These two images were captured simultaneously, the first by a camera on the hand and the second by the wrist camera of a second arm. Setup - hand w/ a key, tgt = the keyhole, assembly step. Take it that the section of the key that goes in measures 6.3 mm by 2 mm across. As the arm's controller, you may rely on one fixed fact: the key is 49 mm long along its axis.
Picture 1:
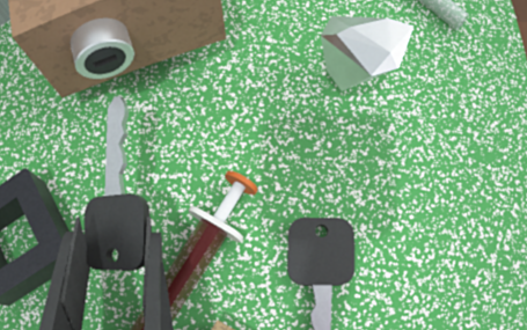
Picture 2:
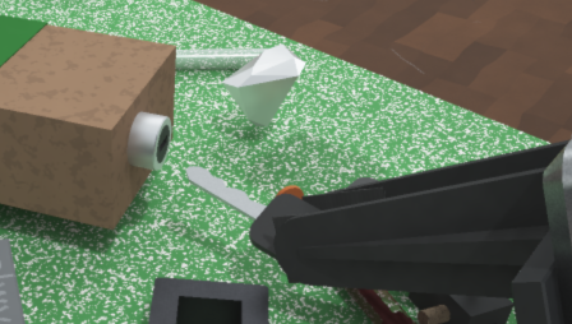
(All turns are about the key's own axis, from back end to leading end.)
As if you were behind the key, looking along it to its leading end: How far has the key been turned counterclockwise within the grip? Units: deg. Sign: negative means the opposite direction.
30

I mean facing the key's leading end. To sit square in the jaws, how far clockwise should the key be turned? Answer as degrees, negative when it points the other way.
-30

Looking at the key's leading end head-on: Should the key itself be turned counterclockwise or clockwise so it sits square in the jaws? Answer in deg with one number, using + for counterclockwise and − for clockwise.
30

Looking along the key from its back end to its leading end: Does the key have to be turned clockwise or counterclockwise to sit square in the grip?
Clockwise
